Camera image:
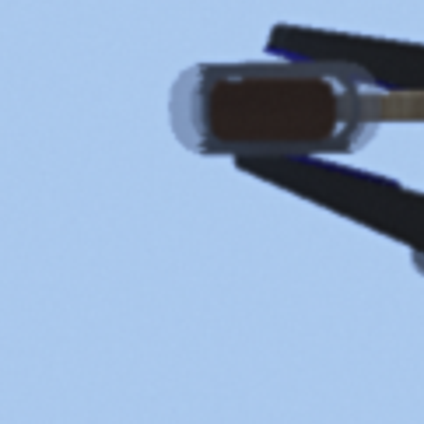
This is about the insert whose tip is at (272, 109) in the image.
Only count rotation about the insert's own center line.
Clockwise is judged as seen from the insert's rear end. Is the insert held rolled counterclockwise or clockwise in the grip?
Clockwise
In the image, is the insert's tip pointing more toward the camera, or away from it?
Toward
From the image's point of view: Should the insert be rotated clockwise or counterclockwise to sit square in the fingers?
Clockwise
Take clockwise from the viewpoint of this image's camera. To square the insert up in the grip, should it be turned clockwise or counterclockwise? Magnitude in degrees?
17° clockwise
